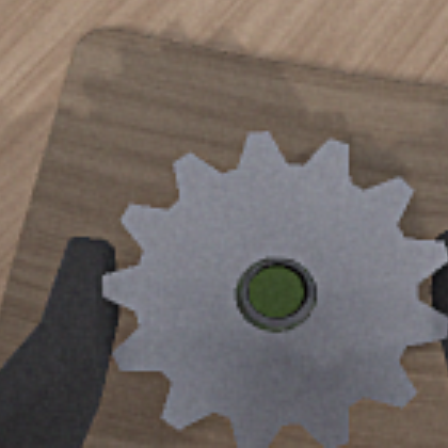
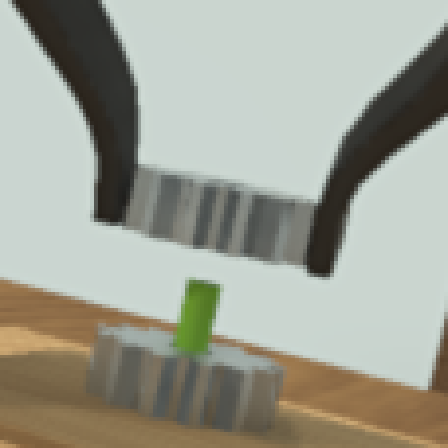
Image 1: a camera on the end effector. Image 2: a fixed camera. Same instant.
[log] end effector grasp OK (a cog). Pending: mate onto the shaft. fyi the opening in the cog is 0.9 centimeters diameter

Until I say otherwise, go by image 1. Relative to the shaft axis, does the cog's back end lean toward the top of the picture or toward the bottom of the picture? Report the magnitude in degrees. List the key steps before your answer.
Leading end at x=278, y=293
10 mm back along its center line: x=276, y=294
If it were straight, that would be at x=276, y=294
The difference has a component of 0.1 px toward the top of the picture
At about 8.21 px/mm, that's 0.1 / 8.21 = 0.0 mm
Its back end leans asin(0.0 / 10) = 0° that way
=> 0°
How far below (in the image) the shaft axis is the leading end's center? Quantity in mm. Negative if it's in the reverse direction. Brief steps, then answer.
Leading end at x=278, y=293, shaft at x=276, y=292
Gap along the axis ≈ 7.9 mm
Pushed straight on, it lands at x=279, y=292
Its miss has a component of 0.6 px toward the bottom of the picture
Scale that way ≈ 7.05 px/mm
Offset = 0.6 / 7.05 = 0.1 mm
=> +0.1
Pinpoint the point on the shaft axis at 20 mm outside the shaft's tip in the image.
x=272, y=294
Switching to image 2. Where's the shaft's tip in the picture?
x=204, y=282
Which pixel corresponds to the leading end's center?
x=215, y=245
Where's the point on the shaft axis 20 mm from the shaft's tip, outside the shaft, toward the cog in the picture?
x=226, y=186
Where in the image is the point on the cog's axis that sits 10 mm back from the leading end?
x=225, y=196
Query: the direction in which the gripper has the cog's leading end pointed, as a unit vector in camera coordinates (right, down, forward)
[-0.20, 0.97, 0.11]
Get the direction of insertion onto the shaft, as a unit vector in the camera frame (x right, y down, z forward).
[-0.20, 0.97, 0.11]
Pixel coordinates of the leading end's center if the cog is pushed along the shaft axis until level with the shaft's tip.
x=206, y=283
